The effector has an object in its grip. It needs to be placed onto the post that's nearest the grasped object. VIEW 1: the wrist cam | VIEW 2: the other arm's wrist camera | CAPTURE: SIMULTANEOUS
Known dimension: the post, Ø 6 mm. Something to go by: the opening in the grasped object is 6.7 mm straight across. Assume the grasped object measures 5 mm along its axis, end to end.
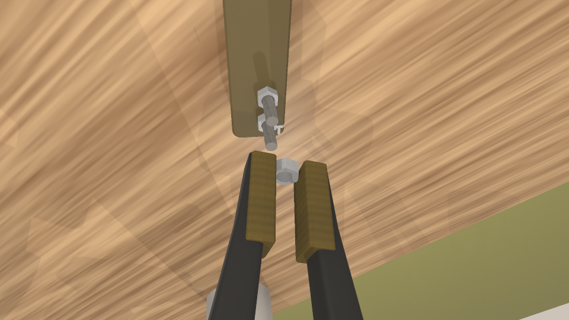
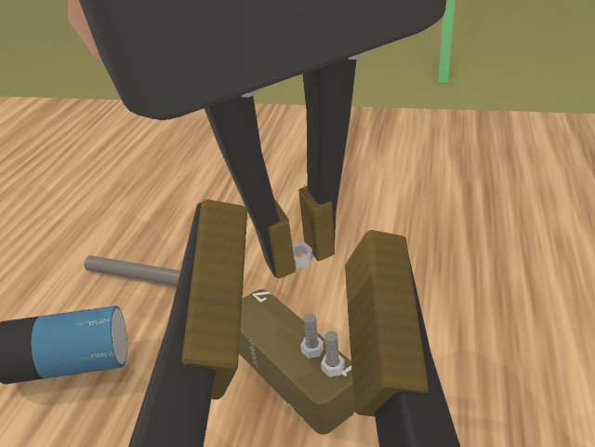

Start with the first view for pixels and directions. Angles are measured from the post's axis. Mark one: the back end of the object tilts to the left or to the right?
left

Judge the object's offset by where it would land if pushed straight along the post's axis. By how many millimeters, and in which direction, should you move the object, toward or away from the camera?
3.5 mm away from the camera

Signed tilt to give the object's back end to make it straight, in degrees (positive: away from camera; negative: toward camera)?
-7°

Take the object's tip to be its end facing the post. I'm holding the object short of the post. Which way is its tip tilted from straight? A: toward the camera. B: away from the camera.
A

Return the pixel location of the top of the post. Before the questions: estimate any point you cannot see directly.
(272, 121)

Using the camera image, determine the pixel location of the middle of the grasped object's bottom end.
(285, 165)

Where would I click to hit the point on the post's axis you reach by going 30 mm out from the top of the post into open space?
(281, 167)

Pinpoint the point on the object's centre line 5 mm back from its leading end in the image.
(285, 176)

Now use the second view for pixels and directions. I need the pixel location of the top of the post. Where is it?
(309, 317)

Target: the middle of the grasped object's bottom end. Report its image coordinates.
(300, 258)

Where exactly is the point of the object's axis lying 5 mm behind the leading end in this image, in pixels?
(300, 251)

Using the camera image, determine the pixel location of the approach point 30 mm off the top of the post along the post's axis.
(305, 268)

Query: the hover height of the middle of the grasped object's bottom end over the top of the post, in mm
32.9

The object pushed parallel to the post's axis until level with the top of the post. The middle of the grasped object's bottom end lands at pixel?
(305, 312)

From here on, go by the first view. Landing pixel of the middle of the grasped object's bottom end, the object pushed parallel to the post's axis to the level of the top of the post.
(274, 114)

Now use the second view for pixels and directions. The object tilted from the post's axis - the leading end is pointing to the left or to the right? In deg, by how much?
1 degree right
